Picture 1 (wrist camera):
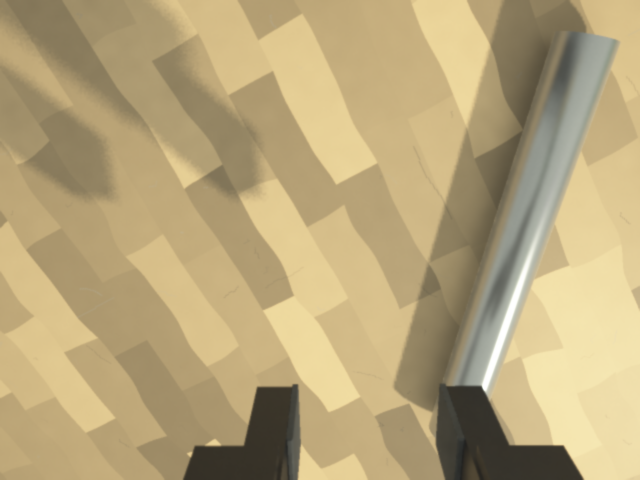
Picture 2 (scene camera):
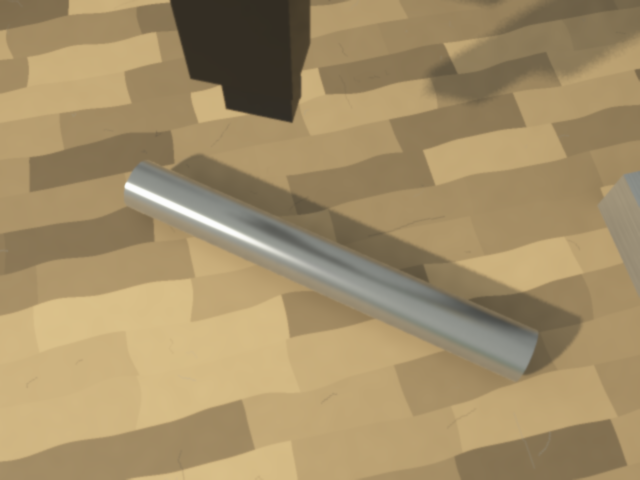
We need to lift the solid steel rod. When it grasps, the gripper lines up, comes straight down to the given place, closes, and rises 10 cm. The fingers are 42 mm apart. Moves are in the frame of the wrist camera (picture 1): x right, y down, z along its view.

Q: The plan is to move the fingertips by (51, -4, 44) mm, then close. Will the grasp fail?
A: Yes.

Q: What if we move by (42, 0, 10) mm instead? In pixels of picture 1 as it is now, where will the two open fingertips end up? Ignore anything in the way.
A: (427, 403) and (557, 403)

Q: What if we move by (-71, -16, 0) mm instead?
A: (68, 361) and (203, 360)
